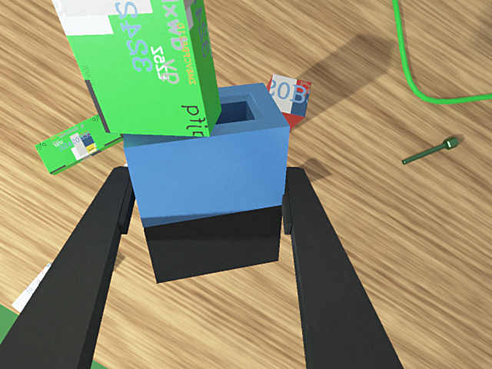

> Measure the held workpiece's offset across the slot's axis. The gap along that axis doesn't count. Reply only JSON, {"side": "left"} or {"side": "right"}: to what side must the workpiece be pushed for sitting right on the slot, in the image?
{"side": "right"}
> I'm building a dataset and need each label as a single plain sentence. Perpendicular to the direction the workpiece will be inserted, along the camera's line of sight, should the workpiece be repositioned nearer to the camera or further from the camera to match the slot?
It should be repositioned further from the camera.
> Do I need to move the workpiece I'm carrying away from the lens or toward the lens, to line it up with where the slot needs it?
I need to move it away from the lens.
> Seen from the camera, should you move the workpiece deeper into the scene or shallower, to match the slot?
Deeper
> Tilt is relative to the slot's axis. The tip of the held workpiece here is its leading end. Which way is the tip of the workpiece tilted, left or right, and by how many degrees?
Right, 6 degrees
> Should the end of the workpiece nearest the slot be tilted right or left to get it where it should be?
left
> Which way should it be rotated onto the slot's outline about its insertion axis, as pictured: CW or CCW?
CCW
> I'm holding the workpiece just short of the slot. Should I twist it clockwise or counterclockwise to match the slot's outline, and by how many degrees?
Counterclockwise, 25 degrees.
